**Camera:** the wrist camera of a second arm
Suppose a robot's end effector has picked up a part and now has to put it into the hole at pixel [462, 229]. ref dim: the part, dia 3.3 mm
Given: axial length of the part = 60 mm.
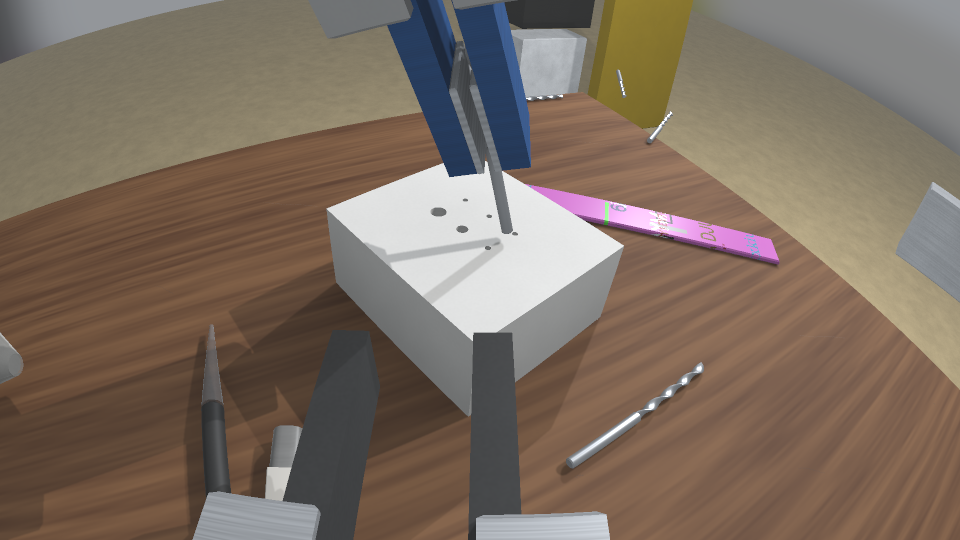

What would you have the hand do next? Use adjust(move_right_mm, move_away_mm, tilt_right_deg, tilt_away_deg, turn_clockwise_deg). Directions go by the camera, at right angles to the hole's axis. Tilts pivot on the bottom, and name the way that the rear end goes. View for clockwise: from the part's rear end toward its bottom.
adjust(-13.2, 2.2, 16, -5, 0)
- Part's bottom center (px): (507, 231)
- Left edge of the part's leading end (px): (501, 232)
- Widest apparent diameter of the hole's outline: 12 px
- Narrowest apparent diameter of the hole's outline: 7 px
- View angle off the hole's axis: 53°
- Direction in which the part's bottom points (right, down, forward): [0.19, 0.80, 0.57]
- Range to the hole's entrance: 15.0 cm
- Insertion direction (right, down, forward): [-0.08, 0.75, 0.65]
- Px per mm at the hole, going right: 3.4
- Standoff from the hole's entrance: 3 mm
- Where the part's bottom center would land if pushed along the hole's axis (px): (506, 238)
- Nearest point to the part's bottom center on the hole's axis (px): (462, 222)
